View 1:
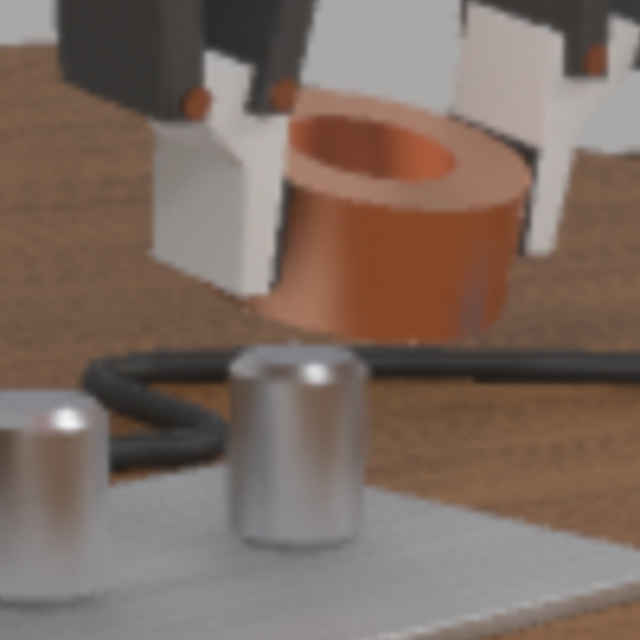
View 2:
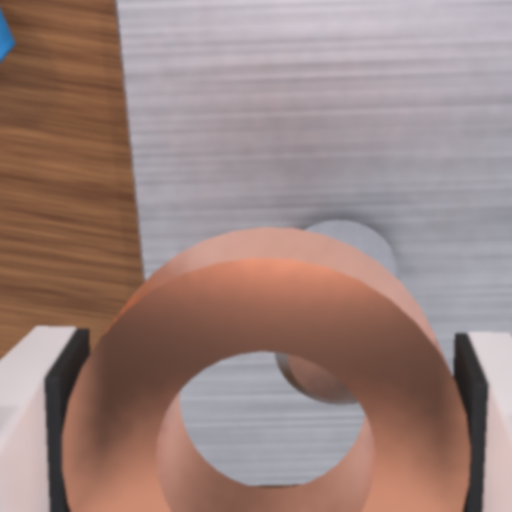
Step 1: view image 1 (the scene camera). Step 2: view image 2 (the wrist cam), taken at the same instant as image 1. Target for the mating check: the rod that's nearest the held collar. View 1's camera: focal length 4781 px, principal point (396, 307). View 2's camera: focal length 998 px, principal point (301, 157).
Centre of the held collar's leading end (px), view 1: (343, 279)
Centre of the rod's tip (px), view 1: (299, 354)
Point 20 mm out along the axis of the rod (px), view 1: (301, 212)
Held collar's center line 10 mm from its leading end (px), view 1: (356, 213)
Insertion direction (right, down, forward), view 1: [-0.02, 0.98, 0.18]
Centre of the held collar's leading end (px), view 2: (272, 398)
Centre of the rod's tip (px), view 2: (342, 353)
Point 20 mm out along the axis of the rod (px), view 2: (345, 440)
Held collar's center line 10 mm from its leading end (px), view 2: (269, 426)
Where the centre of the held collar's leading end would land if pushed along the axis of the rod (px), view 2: (275, 360)
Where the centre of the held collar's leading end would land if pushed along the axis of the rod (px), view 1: (342, 345)
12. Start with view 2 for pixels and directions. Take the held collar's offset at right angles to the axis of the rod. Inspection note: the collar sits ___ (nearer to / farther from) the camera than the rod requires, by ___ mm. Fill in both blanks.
Farther from, 1 mm
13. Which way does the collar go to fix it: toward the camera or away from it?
Toward the camera, 1 mm.
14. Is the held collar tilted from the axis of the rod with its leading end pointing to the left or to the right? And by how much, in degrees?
0 deg
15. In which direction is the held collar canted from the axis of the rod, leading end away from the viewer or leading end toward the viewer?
Away
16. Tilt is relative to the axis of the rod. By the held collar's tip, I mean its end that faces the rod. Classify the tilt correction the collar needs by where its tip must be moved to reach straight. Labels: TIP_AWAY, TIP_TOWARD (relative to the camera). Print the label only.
TIP_TOWARD
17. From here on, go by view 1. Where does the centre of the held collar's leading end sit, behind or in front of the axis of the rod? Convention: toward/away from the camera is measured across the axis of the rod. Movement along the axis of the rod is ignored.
Behind
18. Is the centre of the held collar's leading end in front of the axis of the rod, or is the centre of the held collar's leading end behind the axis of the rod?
Behind
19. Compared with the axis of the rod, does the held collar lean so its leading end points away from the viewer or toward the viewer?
Away
